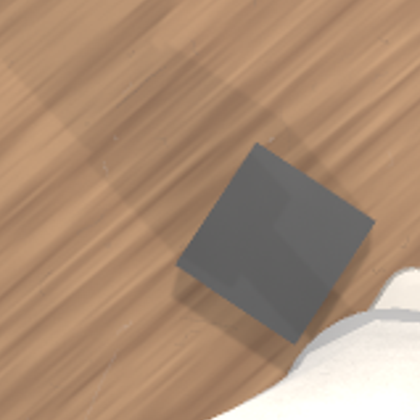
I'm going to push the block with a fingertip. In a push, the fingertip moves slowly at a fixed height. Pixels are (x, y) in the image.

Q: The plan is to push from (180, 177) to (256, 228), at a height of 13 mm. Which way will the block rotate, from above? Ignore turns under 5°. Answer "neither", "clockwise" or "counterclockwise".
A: neither
